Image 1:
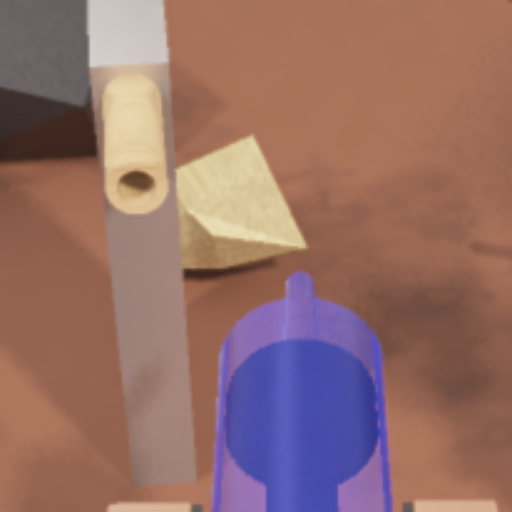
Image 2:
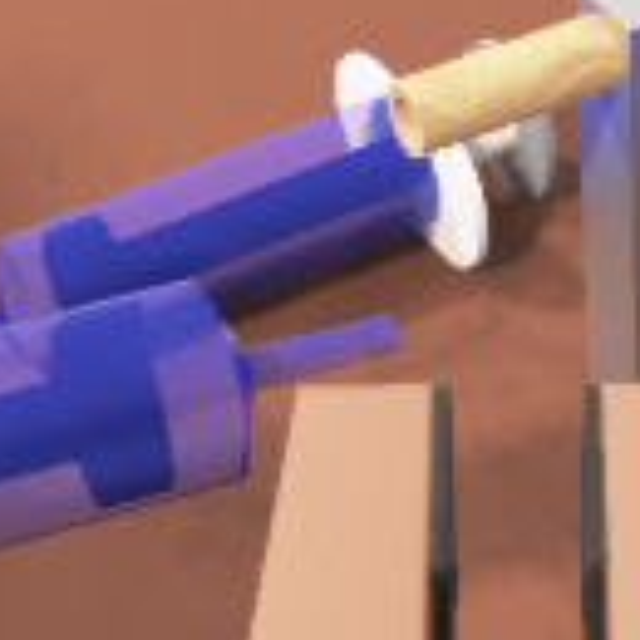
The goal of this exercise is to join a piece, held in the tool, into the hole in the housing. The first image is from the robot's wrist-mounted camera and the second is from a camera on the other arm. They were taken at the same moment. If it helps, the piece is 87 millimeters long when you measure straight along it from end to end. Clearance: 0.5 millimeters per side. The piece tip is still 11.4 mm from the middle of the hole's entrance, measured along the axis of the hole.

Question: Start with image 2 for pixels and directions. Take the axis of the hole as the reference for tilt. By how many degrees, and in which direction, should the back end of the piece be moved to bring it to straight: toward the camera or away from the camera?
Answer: 3°, toward the camera

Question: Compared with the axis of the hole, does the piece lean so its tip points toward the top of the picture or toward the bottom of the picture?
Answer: down

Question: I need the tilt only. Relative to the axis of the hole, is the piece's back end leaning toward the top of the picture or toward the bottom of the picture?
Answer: up

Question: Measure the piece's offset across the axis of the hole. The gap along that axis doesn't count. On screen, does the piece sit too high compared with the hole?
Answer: No

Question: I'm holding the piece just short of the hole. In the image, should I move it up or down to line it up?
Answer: up

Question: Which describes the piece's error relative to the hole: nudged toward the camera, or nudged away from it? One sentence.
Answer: It's nudged toward the camera.

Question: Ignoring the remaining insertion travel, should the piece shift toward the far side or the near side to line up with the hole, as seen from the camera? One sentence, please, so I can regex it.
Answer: It should shift toward the far side.
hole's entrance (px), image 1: [136, 187]
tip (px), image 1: [300, 283]
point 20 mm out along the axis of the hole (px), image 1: [141, 283]
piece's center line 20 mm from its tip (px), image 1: [301, 382]
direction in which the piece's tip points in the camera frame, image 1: [0.00, -0.64, 0.77]
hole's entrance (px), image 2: [405, 120]
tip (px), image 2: [393, 332]
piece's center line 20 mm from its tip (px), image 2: [179, 390]
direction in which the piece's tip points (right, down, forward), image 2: [0.92, -0.25, 0.30]
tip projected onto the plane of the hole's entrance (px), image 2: [505, 290]
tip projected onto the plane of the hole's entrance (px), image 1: [290, 230]

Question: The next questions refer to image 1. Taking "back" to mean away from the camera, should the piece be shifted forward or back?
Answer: forward
